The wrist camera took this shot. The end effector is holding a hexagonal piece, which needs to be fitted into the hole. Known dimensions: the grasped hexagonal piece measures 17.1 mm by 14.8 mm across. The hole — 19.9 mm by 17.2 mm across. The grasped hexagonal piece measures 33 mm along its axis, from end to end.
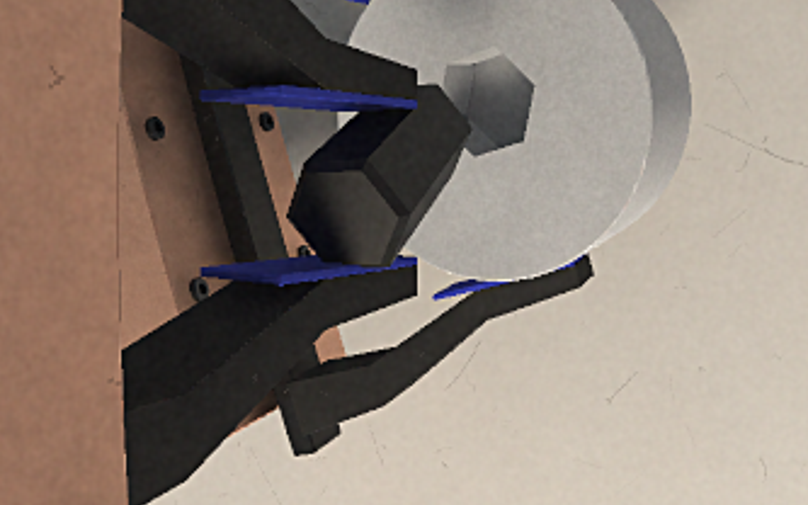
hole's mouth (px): (484, 102)
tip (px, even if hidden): (420, 129)
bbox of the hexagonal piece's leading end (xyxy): [378, 88, 463, 167]
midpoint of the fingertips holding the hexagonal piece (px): (379, 182)
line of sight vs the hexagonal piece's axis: 26°
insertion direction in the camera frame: [0.51, -0.07, 0.86]
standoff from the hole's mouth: 22.4 mm
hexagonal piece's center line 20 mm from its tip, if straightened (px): (351, 139)
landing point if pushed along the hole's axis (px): (480, 120)
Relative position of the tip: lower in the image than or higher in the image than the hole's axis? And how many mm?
3.0 mm lower
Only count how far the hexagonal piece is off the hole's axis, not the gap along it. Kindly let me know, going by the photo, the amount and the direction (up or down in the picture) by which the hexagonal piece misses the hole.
Down, 3.0 mm
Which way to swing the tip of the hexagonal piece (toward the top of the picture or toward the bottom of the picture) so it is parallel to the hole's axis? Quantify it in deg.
17° down
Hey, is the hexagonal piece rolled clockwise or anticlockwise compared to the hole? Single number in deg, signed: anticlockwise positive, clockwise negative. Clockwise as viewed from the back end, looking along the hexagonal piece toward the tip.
-15
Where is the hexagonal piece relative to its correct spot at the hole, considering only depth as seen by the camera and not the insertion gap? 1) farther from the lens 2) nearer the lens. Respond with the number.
1
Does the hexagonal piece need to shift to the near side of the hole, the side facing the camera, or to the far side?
near
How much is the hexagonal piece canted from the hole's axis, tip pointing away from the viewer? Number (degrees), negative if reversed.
8
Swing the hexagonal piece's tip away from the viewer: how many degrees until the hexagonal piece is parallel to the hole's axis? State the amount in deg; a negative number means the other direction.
-8
